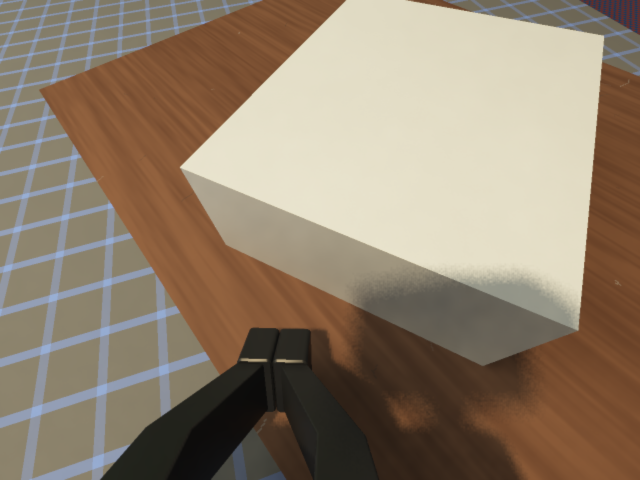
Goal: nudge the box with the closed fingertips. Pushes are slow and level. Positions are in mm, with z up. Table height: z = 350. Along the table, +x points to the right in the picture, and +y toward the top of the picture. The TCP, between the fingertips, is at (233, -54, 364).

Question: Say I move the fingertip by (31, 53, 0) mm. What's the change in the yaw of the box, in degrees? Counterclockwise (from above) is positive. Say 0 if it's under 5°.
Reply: 0

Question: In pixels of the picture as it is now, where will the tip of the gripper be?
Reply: (358, 229)

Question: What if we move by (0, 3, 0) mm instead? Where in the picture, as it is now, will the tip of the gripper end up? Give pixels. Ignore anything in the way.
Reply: (282, 343)

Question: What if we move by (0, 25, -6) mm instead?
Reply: (287, 293)
